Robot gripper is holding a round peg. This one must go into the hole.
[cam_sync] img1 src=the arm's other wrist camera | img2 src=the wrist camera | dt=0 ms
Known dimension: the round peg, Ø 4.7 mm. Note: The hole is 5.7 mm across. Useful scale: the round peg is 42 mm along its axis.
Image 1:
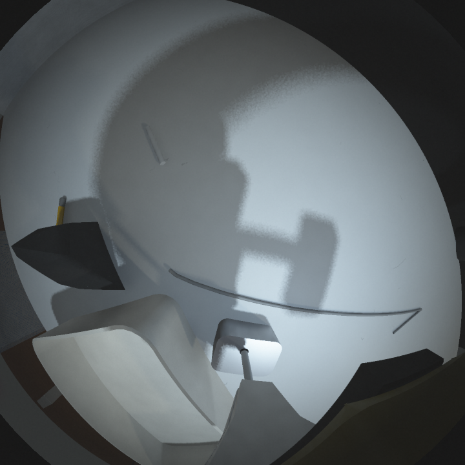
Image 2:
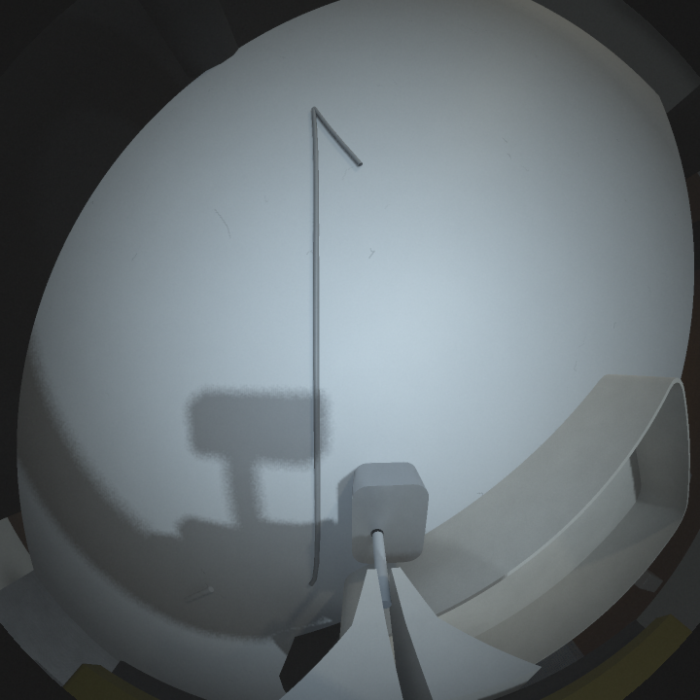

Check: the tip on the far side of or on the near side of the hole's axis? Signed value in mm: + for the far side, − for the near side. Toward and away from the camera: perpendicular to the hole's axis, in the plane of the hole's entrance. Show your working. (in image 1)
Image 1: tip at [244, 353], hole at [244, 351]
Image 2: tip at [377, 535], hole at [377, 534]
Let g be the gap along the axis, d the offset away from image 1's camera, and s the offset to the right in image 1
s ≈ 0.0 mm
In image 1 it looks 0.9 mm out along the axis: 0.59 g + 0.81 d = 0.9
In image 2 it looks 0.7 mm out along the axis: 0.6 g - 0.23 d - 0.77 s = 0.7
Solving: g = 1.2 mm, d = 0.2 mm
Answer: 0.2
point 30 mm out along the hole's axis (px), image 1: [249, 381]
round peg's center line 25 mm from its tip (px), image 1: [248, 377]
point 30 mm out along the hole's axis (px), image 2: [380, 579]
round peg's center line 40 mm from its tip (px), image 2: [383, 600]
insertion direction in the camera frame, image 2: [0.04, 0.03, 1.00]
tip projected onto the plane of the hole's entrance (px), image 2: [377, 533]
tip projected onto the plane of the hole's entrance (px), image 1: [244, 352]
